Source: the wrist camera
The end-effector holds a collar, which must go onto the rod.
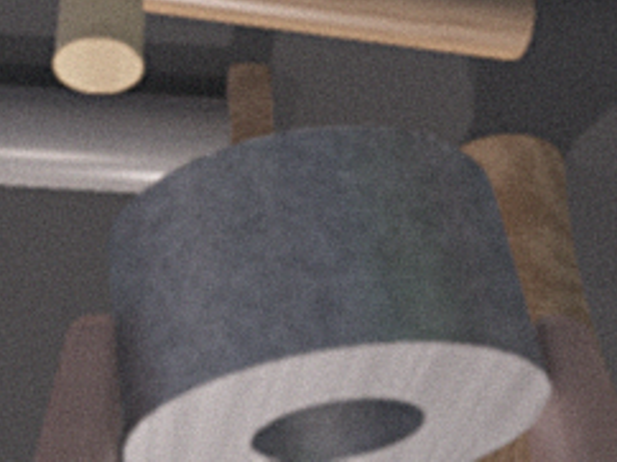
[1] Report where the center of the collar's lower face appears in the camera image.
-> [299, 225]

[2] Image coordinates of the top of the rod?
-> [98, 66]

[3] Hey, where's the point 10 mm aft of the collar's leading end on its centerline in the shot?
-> [327, 374]

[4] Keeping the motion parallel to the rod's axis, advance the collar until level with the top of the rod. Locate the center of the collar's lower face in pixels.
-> [291, 81]

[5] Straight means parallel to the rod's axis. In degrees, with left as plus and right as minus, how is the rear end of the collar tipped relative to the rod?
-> -7°

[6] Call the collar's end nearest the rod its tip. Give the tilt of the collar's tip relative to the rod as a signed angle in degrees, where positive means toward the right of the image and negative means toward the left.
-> -7°

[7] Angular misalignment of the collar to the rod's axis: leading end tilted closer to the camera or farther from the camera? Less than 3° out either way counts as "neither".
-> Closer

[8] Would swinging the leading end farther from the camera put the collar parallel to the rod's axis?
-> Yes

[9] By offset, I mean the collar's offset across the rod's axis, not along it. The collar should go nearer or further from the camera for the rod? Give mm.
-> Nearer, 1.7 mm.

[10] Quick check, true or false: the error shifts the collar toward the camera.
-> False

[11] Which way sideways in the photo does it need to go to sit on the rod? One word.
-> left
